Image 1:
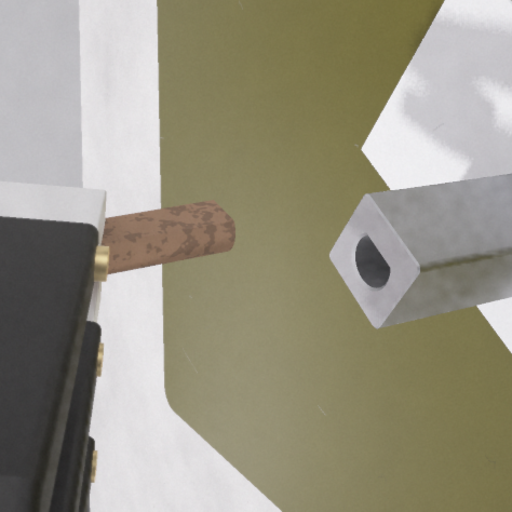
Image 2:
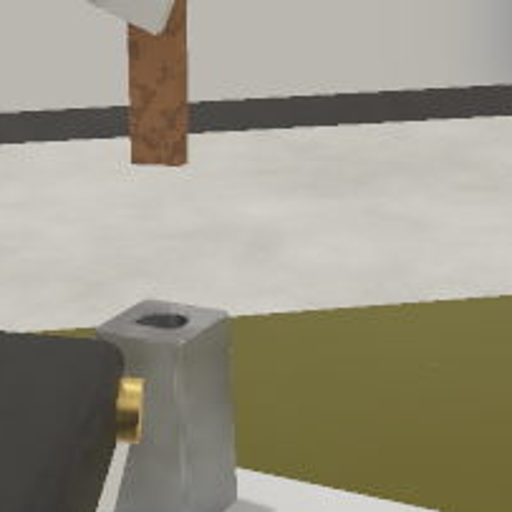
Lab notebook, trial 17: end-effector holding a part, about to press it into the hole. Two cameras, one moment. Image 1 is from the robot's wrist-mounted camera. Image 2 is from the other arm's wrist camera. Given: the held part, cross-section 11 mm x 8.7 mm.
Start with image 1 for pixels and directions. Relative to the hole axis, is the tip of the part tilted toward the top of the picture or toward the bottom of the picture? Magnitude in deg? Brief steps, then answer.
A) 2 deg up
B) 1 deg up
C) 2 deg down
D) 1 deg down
Tip at (222, 224)
20 mm back along its center line: (127, 241)
If it were straight, that would be at (129, 237)
The difference has a component of 2.8 px toward the bottom of the picture
At about 5.32 px/mm, that's 2.8 / 5.32 = 0.5 mm
Its back end leans asin(0.5 / 20) = 1° that way, so its tip points toward the top of the picture
So: B

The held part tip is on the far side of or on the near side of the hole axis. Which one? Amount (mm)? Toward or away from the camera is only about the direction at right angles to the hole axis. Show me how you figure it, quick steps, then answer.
Image 1: tip at (222, 224), hole at (370, 261)
Image 2: tip at (159, 162), hole at (161, 320)
Let g be the gap along the axis, d the offset away from image 1's camera, and s the offset downward in image 1
s ≈ -12.8 mm
In image 1 it looks 26.5 mm out along the axis: 0.78 g + 0.62 d + 0.03 s = 26.5
In image 2 it looks 2.1 mm across the axis (right is positive): 0.94 d - 0.35 s = 2.1
Solving: g = 36.5 mm, d = -2.5 mm
So: near side, 2.5 mm

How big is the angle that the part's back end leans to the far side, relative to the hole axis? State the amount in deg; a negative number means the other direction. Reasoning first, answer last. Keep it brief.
If it were straight, the part would be seen about 61° from end-on
It's seen about 65° from end-on
Its back end leans 65 - 61 = 4° to the far side, so its tip points to the near side
So: 4

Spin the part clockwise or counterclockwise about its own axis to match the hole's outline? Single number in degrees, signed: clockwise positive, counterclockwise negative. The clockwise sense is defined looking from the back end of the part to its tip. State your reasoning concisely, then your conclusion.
Across its tip, its midline runs from (220, 242) to (224, 204)
Matched to the hole, that would run from (217, 237) to (227, 209)
So it's rolled about 21° counterclockwise
So: 21
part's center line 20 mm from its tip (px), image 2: (157, 50)
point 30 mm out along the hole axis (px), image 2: (150, 179)
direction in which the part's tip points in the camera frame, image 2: [-0.01, 0.87, 0.49]
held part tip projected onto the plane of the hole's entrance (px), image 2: (172, 341)
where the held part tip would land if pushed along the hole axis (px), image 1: (367, 202)

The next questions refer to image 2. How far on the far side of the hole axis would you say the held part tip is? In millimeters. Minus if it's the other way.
-12.9
